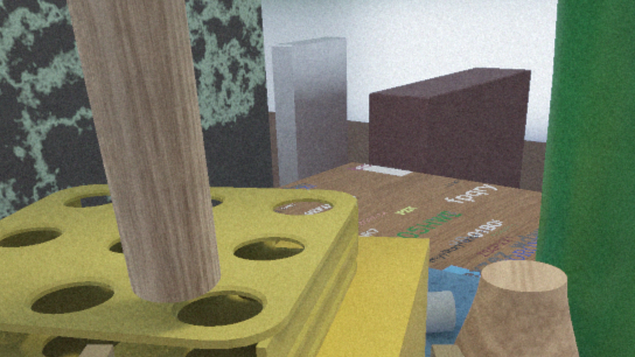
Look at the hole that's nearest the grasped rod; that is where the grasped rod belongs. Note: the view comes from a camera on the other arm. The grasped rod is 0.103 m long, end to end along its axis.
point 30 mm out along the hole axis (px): (208, 211)
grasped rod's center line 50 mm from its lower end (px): (146, 111)
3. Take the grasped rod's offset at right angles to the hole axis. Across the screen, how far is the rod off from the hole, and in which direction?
12.0 mm to the left
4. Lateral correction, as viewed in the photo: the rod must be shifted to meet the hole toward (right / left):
Right
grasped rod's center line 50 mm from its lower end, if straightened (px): (151, 104)
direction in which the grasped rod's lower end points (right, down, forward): [0.05, 0.81, 0.58]
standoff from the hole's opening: 10.8 mm
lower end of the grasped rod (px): (176, 278)
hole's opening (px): (219, 304)
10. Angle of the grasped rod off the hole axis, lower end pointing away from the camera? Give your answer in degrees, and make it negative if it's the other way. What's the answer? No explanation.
8
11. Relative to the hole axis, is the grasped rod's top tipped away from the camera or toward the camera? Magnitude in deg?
toward, 8°
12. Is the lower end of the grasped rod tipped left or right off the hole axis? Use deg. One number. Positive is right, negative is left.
1
